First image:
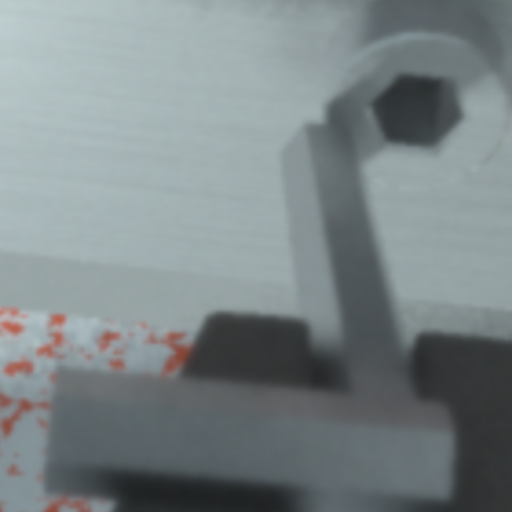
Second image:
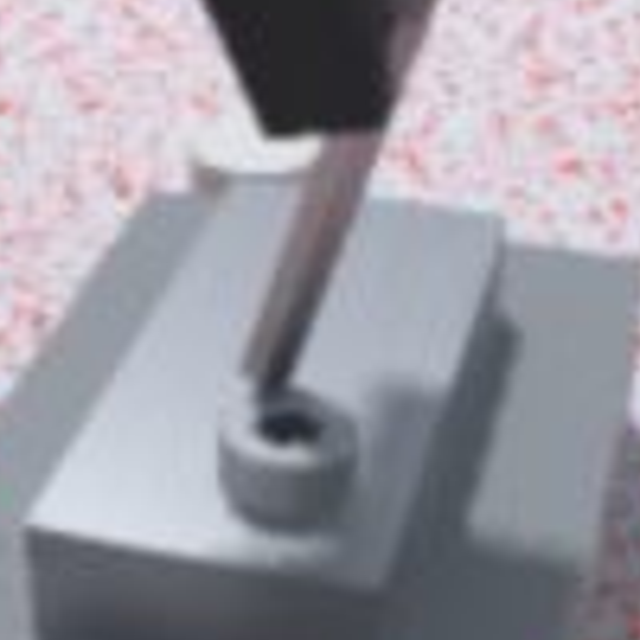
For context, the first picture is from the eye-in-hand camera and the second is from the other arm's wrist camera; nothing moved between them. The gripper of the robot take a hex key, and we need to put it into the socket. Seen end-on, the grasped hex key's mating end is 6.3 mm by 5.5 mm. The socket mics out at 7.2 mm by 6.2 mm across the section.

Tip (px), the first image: (320, 156)
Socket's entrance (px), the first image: (417, 115)
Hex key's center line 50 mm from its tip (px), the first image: (385, 492)
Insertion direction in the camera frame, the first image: [0.02, -0.57, 0.82]
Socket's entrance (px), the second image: (288, 424)
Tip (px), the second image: (265, 375)
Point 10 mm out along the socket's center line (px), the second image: (290, 340)
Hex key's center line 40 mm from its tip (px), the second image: (389, 45)
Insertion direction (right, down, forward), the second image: [-0.03, 0.88, 0.47]
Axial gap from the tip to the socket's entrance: 1 mm
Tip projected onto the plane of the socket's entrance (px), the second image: (265, 382)
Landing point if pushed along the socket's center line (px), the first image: (320, 150)
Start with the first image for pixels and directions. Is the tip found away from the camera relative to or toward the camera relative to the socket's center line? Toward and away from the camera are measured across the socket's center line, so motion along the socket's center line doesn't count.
Away
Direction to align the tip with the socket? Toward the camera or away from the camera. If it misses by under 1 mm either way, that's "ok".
Toward
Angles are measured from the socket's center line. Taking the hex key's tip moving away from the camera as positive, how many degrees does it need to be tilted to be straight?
-16°
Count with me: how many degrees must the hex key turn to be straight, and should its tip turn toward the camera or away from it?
16 degrees, toward the camera.
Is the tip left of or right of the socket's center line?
Left
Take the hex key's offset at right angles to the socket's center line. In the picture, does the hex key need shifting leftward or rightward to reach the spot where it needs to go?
It needs shifting rightward.
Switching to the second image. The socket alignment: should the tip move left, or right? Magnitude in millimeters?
Right, 2 mm
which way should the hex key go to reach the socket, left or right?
right
